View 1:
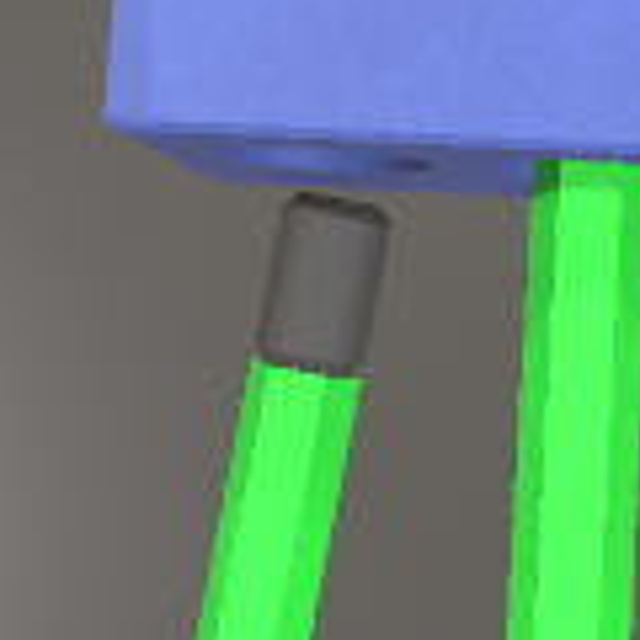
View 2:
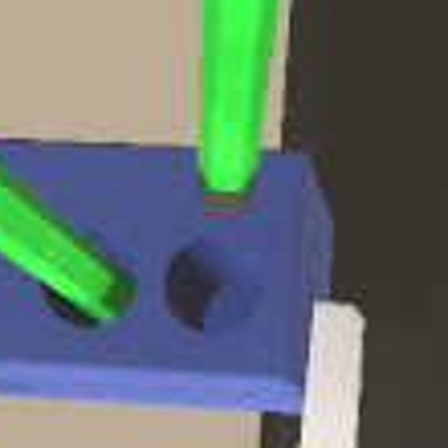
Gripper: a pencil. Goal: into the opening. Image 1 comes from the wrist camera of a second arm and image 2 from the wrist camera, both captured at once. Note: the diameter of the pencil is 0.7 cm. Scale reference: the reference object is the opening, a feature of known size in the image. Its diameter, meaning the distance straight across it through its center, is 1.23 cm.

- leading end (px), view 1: (340,199)
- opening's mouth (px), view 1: (327,160)
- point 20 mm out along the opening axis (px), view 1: (304,506)
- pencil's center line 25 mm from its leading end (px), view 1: (262,589)
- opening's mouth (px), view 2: (213,284)
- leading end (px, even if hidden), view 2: (225,191)
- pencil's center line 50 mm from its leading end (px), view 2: (236,50)
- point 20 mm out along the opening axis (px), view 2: (189,257)
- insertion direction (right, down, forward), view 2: [0.12, 0.23, 0.97]
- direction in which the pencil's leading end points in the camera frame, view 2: [-0.03, 0.31, 0.95]
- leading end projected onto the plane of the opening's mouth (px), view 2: (226,193)
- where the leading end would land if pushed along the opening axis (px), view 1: (341,180)
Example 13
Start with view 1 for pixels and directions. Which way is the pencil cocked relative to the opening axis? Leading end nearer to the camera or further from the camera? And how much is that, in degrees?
nearer, 6 degrees
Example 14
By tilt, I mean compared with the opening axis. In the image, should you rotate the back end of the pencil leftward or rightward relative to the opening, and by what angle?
Rightward, 7°
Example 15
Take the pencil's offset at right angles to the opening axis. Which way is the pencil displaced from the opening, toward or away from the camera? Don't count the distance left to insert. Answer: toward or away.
away
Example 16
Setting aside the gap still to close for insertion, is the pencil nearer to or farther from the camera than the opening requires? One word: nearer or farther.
farther
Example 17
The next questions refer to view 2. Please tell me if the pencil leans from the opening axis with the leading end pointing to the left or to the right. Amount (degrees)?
left, 8 degrees
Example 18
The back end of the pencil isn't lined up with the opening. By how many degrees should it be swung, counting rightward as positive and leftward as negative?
-8°
